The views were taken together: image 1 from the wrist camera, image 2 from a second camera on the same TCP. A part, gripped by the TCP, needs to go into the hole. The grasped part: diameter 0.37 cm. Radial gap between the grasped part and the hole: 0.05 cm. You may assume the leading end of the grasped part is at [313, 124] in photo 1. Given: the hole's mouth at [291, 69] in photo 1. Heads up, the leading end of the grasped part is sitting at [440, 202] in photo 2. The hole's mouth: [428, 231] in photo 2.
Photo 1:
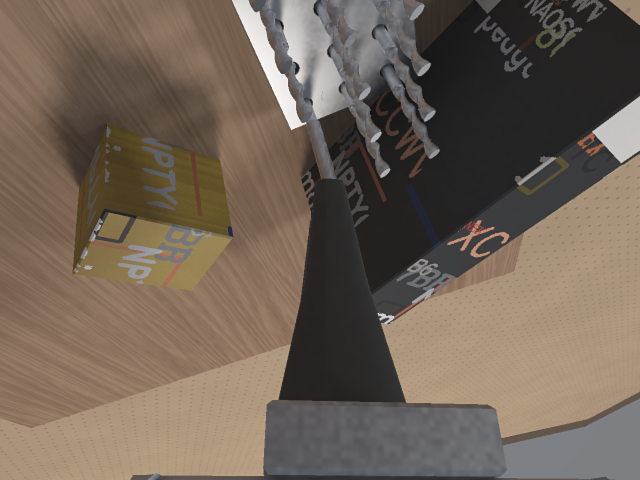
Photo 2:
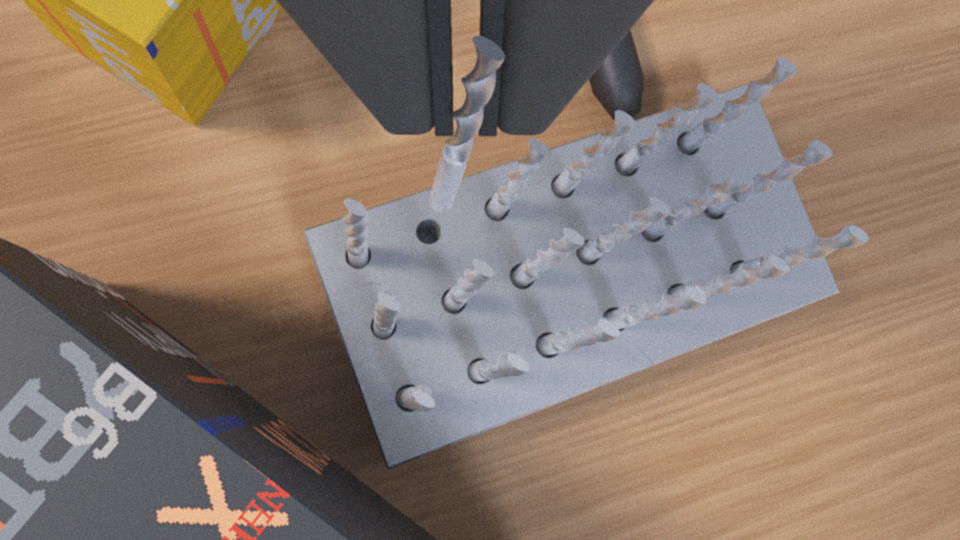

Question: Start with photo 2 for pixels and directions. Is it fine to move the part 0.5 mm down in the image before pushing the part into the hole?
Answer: Not yet. That move goes the wrong way. Swing the part's tail end 3 degrees down in the image, pivoting on its leading end. Move the part 0.5 mm up in the image. Then guide it straight in.

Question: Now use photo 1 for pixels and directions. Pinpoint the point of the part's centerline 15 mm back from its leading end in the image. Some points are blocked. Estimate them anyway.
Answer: [324, 162]

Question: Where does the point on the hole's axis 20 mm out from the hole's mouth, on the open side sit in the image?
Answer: [306, 110]

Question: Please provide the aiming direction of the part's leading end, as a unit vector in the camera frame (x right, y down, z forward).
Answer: [-0.19, -0.78, 0.59]

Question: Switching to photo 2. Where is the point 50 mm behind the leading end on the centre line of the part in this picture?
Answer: [485, 59]

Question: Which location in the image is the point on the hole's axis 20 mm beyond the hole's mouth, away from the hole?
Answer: [437, 207]

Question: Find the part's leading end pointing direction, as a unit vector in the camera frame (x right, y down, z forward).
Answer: [-0.14, 0.20, 0.97]

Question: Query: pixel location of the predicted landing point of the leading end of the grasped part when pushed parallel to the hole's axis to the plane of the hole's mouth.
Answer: [428, 234]

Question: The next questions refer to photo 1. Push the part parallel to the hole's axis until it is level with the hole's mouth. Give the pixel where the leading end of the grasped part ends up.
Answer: [293, 69]
